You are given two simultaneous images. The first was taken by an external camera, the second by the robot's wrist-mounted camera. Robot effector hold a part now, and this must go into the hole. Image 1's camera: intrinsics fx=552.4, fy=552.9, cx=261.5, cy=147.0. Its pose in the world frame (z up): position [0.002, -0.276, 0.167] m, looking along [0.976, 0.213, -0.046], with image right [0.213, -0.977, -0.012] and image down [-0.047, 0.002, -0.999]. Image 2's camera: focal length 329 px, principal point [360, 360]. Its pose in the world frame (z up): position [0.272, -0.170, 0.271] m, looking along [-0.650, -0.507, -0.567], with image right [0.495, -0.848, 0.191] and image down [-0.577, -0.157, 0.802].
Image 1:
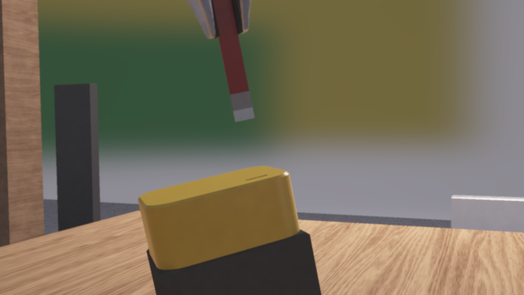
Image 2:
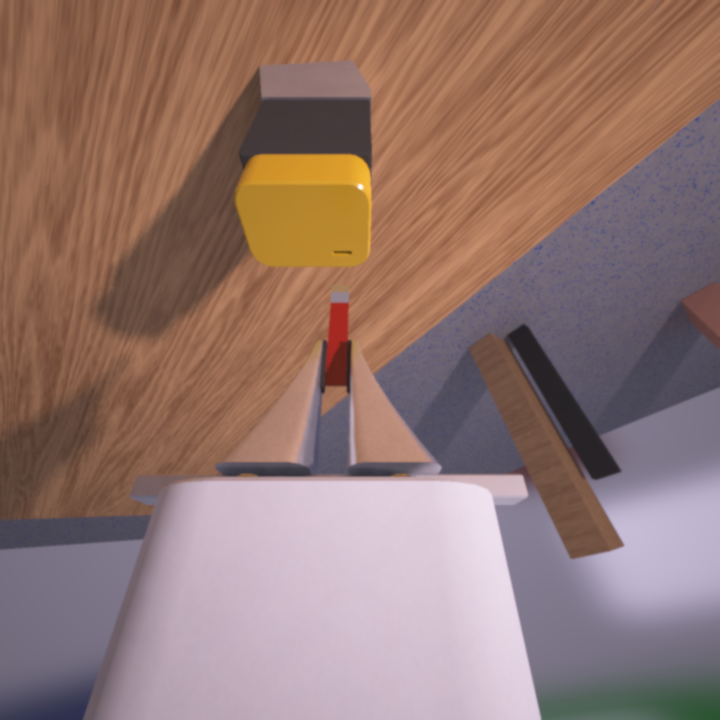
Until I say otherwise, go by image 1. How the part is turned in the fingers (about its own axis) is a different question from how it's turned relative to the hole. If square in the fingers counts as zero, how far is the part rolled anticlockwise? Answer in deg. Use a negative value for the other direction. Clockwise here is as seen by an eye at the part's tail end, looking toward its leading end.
0.0
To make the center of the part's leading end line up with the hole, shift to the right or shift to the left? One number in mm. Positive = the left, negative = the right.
0.0
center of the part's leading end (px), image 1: [245, 120]
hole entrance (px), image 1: [256, 177]
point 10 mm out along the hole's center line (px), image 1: [251, 151]
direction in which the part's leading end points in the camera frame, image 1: [0.19, 0.98, 0.10]
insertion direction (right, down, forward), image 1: [0.19, 0.98, 0.10]
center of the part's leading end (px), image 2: [340, 285]
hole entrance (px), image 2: [342, 253]
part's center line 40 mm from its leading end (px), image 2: [336, 365]
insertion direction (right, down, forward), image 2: [0.00, -0.82, 0.58]
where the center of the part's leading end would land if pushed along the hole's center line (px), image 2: [342, 253]
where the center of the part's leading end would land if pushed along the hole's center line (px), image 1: [256, 177]
